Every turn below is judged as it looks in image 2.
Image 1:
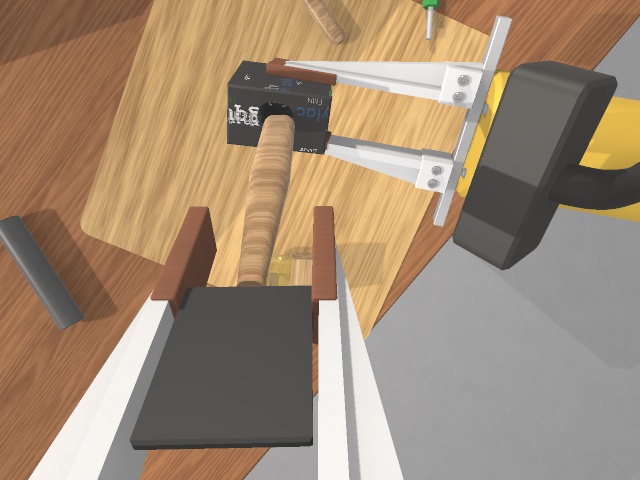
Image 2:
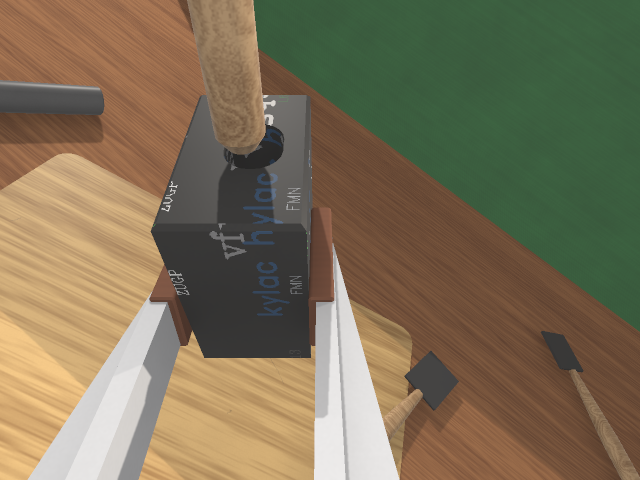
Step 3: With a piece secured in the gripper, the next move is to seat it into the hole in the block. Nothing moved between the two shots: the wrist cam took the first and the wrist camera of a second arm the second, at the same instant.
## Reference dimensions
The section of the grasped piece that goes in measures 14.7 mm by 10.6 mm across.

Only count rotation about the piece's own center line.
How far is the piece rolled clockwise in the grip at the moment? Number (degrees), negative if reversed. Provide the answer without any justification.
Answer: 0
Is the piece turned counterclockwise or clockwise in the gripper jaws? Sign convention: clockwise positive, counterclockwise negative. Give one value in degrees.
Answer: 0
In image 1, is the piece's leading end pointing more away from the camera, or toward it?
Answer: away
